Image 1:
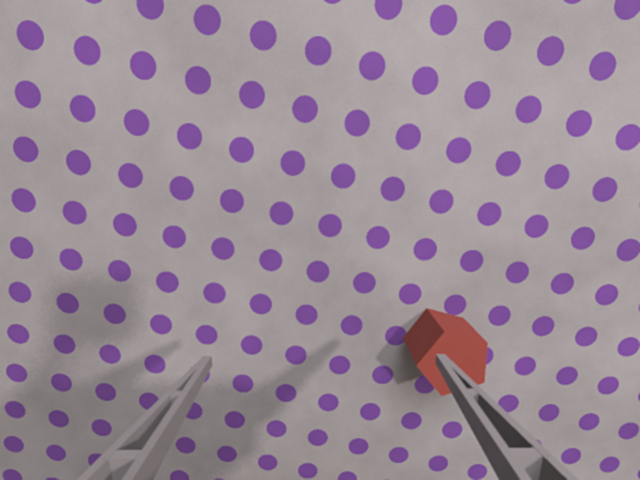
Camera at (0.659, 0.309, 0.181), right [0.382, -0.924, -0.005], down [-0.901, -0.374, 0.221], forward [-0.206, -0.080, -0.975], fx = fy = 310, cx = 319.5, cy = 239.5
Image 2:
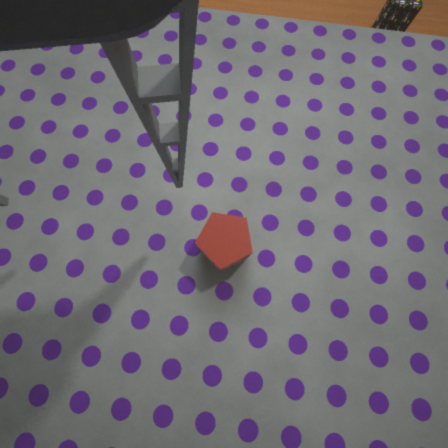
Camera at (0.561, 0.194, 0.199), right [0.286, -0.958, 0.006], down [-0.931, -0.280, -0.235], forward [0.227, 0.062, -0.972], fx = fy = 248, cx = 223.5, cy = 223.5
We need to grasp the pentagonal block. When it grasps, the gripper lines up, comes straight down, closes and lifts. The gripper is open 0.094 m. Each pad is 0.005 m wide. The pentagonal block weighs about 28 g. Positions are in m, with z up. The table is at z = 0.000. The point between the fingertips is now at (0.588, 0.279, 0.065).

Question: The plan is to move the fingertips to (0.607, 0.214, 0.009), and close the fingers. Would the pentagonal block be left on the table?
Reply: Yes.

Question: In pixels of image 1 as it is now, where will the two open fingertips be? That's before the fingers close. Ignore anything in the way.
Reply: (355, 313) and (512, 312)

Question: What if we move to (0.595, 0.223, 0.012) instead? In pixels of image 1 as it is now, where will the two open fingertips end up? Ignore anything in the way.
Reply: (334, 328) and (491, 327)
